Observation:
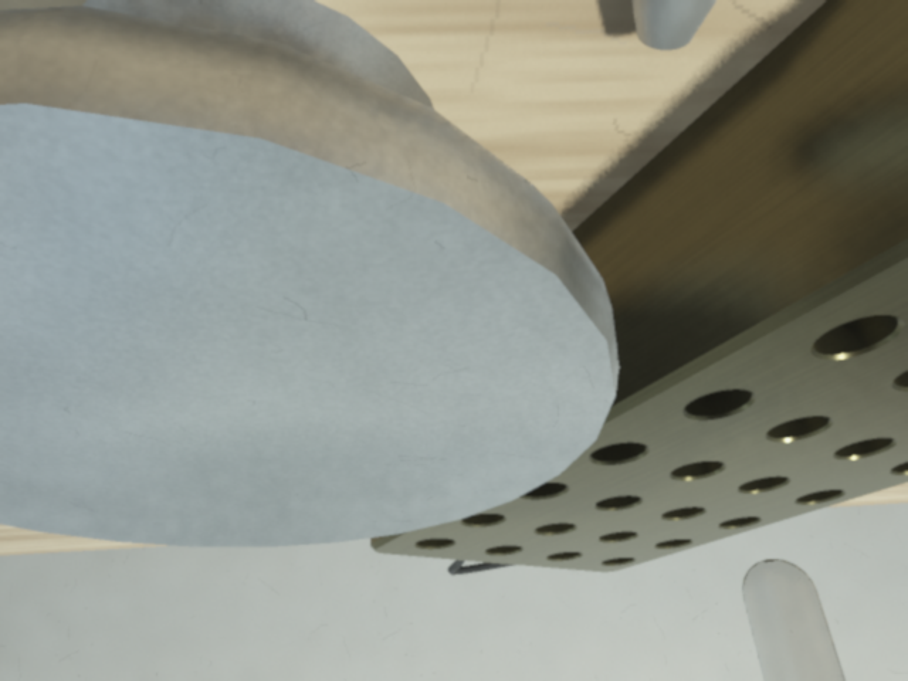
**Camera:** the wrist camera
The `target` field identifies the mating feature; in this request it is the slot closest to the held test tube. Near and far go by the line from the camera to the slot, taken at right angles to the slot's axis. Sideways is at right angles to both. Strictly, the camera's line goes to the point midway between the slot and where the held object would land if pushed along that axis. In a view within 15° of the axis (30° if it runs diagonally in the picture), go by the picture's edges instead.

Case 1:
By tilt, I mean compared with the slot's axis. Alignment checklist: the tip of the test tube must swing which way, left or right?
left
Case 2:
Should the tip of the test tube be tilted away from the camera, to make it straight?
No
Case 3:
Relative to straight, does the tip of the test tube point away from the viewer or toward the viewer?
away
